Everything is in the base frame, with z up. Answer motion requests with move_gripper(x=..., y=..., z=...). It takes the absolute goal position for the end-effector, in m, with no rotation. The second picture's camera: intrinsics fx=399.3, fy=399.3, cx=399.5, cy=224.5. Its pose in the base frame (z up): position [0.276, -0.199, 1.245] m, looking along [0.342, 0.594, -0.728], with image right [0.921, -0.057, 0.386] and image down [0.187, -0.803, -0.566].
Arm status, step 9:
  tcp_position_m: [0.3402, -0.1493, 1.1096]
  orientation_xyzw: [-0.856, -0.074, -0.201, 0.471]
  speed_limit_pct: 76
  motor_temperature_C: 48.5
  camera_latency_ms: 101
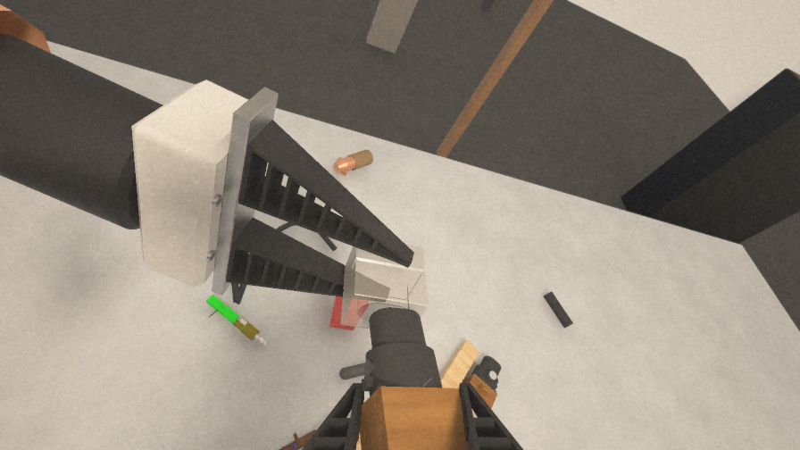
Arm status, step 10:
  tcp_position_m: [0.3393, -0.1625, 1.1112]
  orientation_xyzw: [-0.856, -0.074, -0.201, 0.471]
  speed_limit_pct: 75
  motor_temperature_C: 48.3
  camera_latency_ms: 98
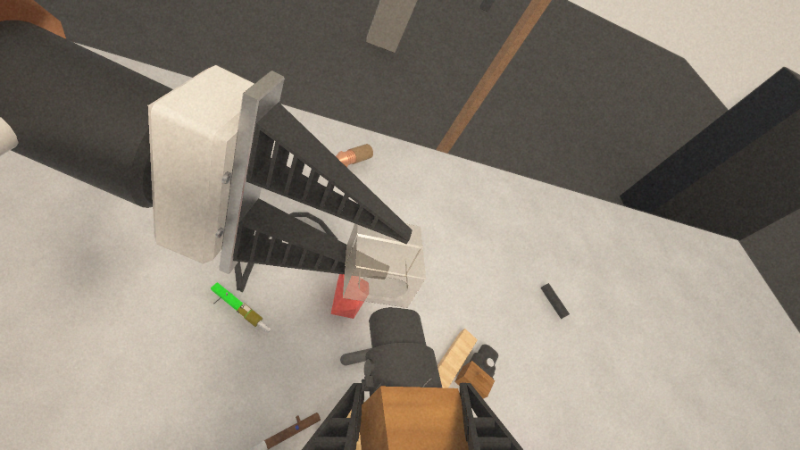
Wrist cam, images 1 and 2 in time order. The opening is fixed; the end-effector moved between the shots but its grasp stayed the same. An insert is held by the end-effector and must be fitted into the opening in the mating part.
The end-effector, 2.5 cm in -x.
move_gripper(x=0.3143, y=-0.1625, z=1.1112)
